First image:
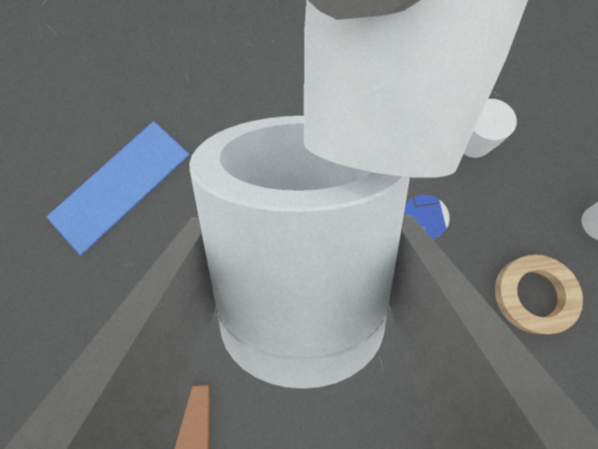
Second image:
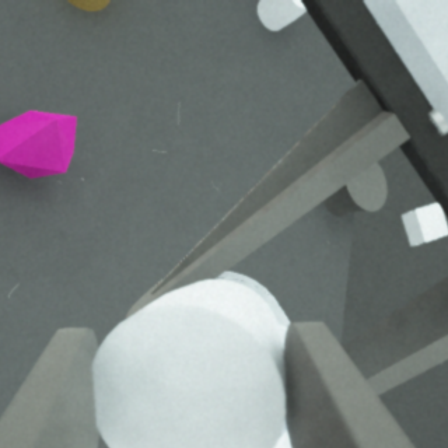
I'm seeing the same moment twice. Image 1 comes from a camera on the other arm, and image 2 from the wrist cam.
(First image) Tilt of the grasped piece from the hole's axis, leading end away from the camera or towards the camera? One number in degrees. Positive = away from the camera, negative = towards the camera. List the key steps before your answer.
Leading end at [378, 153]
10 mm back along its center line: [392, 83]
If it were straight, that would be at [385, 85]
The difference has a component of 3.7 px away from the camera
At about 2.03 px/mm, that's 3.7 / 2.03 = 1.8 mm
Its back end leans asin(1.8 / 10) = 10° that way, so its leading end points towards the camera
Answer: -10

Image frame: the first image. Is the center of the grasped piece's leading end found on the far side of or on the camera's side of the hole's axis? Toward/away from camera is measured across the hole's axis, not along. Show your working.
The first image: leading end at [378, 153], hole at [300, 151]
The second image: leading end at [218, 339], hole at [227, 401]
Let g be the gap along the axis, d the offset away from the first image's camera, and s the offset to the right in the first image
s ≈ 12.5 mm
In the first image it looks -0.4 mm out along the axis: 0.92 g + 0.4 d - 0.04 s = -0.4
In the second image it looks 0.3 mm across the axis (right is positive): -0.92 d - 0.4 s = 0.3
Solving: g = 2.6 mm, d = -5.8 mm
Answer: camera's side

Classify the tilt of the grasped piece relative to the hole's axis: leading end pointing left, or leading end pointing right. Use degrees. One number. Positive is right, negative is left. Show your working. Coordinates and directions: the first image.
Leading end at [378, 153]
10 mm back along its center line: [392, 83]
If it were straight, that would be at [385, 85]
The difference has a component of 8.6 px right
At about 7.3 px/mm, that's 8.6 / 7.3 = 1.2 mm
Its back end leans asin(1.2 / 10) = 7° that way, so its leading end points left
Answer: -7
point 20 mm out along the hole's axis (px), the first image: [298, 20]
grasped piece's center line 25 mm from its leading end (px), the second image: [190, 389]
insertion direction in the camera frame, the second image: [0.01, -0.29, 0.96]
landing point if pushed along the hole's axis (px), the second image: [217, 335]
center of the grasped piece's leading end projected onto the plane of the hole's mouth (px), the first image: [376, 168]
